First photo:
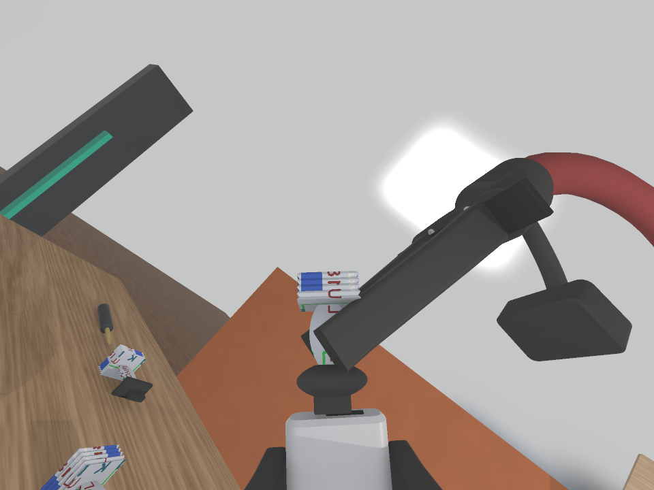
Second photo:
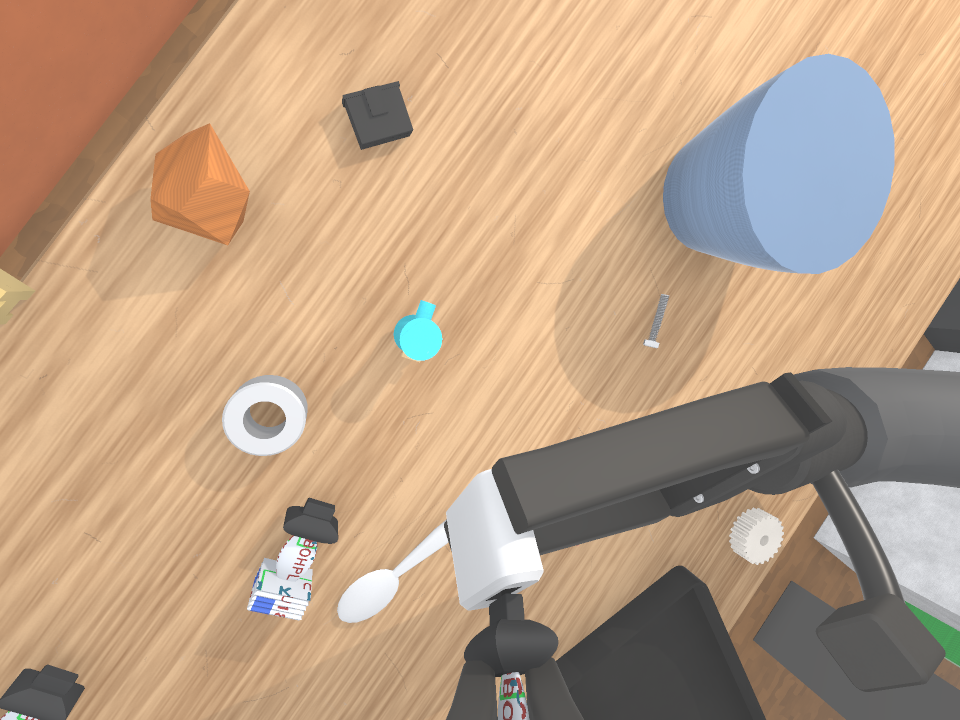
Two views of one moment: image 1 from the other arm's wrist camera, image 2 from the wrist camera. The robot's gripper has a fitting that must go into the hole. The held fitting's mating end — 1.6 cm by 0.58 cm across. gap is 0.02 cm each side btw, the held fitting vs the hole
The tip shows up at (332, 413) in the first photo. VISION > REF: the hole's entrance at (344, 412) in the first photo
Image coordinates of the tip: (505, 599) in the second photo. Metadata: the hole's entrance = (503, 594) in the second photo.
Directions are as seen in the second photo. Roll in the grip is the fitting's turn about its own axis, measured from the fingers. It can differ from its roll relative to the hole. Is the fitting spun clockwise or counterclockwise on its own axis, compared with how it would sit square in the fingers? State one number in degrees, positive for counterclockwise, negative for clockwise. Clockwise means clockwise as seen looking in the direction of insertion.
-22

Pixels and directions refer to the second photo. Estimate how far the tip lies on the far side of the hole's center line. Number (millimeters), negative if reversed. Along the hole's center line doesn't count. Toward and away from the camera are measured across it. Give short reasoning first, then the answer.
The second photo: tip at (505, 599), hole at (503, 594)
The first photo: tip at (332, 413), hole at (344, 412)
Let g be the gap along the axis, d the offset away from the second photo's camera, and s the offset to the right in the second photo
s ≈ 0.2 mm
In the second photo it looks 1.7 mm out along the axis: 0.99 g + 0.13 d = 1.7
In the first photo it looks -5.1 mm across the axis (right is positive): -0.89 d + 0.45 s = -5.1
Solving: g = 1.0 mm, d = 5.8 mm
=> 5.8

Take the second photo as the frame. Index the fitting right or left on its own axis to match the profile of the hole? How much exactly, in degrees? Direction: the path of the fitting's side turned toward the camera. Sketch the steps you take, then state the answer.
Across its tip, its midline runs from (496, 599) to (513, 599)
Matched to the hole, that would run from (497, 599) to (512, 599)
So it's rolled about 2° left
=> 2° right

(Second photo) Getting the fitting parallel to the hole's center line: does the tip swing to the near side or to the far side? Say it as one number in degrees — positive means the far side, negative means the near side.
-5

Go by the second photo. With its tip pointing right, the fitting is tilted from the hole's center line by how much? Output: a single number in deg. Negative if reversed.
9

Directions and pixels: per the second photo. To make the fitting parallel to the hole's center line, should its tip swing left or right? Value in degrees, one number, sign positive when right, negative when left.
-9
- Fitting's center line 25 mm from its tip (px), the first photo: (330, 351)
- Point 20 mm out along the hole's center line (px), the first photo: (341, 364)
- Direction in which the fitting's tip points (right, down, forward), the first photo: [0.04, 0.92, -0.39]
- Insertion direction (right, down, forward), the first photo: [0.05, 0.97, -0.22]
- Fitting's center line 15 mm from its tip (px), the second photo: (508, 655)
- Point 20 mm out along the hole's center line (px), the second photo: (519, 671)
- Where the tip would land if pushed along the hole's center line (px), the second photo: (504, 596)
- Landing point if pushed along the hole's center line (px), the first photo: (332, 415)
